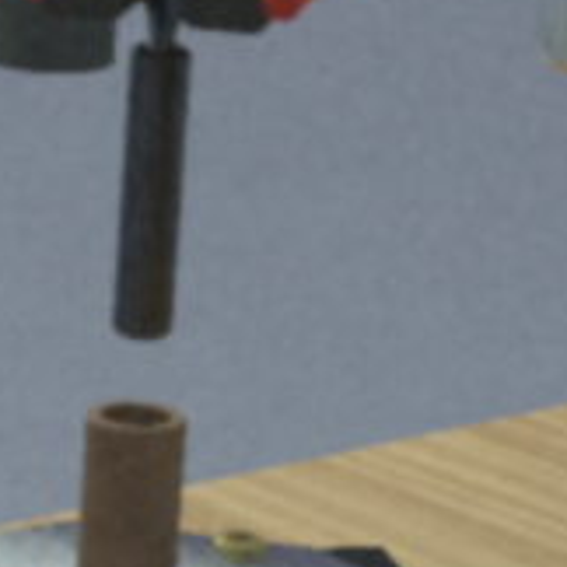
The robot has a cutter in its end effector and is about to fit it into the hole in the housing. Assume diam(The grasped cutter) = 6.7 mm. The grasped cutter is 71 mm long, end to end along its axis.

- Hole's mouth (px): (136, 414)
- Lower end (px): (141, 334)
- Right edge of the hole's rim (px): (172, 417)
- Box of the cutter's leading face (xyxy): [117, 327, 166, 341]
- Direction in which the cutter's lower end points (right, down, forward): [-0.06, 0.98, 0.20]
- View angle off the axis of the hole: 73°
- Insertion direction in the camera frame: [-0.06, 0.98, 0.20]
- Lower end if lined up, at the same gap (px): (141, 334)
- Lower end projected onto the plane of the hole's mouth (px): (136, 414)
